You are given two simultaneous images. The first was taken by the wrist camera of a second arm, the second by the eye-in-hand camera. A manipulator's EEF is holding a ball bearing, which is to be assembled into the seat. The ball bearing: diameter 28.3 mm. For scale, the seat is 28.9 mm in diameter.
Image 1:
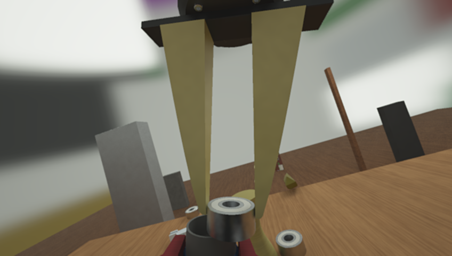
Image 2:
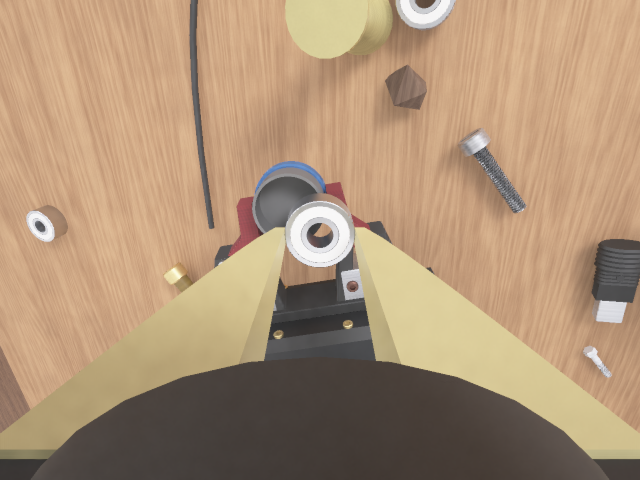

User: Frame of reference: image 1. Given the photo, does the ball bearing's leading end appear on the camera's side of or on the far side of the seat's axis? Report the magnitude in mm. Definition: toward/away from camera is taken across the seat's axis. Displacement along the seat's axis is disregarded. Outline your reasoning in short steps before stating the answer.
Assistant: Image 1: leading end at [231, 227], seat at [211, 223]
Image 2: leading end at [319, 225], seat at [288, 209]
Let g be the gap along the axis, d the offset away from image 1's camera, and s the offset to the right in image 1
s ≈ 12.0 mm
In image 1 it looks -2.4 mm out along the axis: 0.91 g + 0.41 d - 0.02 s = -2.4
In image 2 it looks 2.8 mm out along the axis: 0.28 g - 0.85 d - 0.44 s = 2.8
Solving: g = 1.7 mm, d = -9.0 mm
Answer: camera's side, 9.0 mm
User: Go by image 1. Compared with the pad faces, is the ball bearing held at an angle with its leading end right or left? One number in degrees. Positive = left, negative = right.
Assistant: 0
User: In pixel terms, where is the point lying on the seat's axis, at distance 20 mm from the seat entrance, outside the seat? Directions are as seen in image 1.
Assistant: [211, 191]
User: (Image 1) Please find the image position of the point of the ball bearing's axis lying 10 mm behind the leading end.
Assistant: [231, 210]
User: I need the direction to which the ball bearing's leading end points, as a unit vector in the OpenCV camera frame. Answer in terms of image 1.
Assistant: [0.00, 0.99, -0.11]
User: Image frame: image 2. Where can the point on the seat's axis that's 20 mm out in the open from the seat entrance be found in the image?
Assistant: [284, 224]
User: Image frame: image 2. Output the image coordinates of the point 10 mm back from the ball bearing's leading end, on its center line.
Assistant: [319, 232]
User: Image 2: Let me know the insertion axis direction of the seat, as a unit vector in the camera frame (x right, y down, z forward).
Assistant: [0.00, -0.35, 0.94]
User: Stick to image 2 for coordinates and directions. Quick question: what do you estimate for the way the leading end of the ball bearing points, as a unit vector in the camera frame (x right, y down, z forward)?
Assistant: [0.00, -0.35, 0.94]
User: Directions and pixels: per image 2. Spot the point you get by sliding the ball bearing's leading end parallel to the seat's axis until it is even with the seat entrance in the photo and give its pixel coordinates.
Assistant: [319, 223]
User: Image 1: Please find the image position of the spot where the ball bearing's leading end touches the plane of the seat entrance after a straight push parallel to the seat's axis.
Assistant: [231, 231]
